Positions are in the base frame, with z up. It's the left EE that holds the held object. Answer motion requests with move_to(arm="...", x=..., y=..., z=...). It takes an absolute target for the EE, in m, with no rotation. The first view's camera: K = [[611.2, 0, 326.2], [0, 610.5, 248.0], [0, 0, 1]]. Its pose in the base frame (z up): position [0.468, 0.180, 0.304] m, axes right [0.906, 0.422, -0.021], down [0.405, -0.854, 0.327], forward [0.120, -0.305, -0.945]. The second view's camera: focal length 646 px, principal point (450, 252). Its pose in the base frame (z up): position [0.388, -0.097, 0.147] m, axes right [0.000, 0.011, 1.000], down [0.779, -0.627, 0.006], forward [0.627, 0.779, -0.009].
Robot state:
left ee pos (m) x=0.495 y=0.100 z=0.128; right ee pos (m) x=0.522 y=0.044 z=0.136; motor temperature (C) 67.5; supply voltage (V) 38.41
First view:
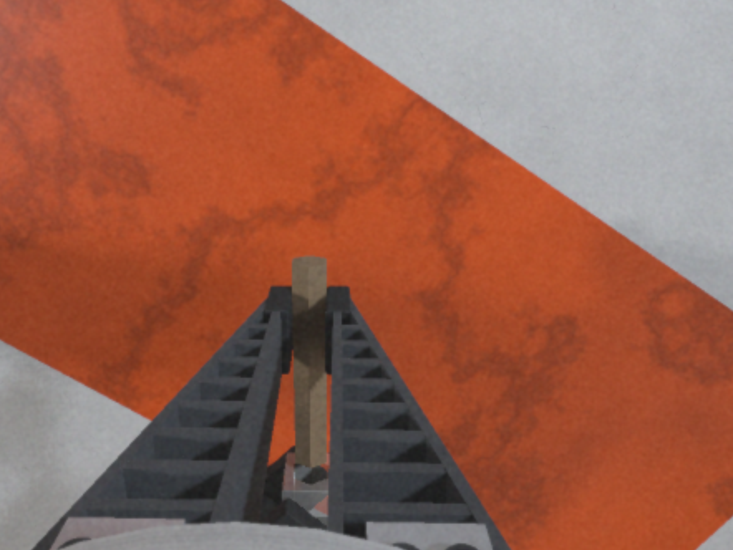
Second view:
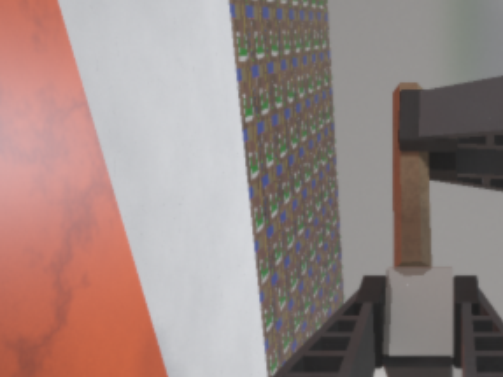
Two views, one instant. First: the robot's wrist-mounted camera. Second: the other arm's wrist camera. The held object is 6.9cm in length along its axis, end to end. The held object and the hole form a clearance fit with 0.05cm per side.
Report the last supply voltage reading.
38.41 V

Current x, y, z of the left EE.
x=0.495 y=0.100 z=0.128
